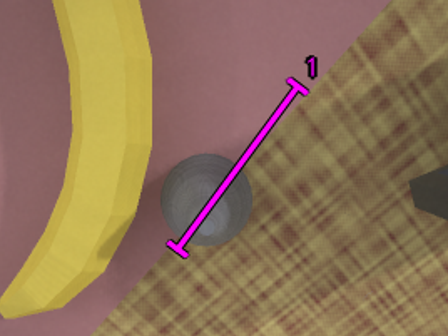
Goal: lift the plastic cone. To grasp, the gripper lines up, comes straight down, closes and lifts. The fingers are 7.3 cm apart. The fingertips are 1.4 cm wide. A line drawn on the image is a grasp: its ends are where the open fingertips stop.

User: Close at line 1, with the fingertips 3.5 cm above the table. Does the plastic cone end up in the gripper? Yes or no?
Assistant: Yes
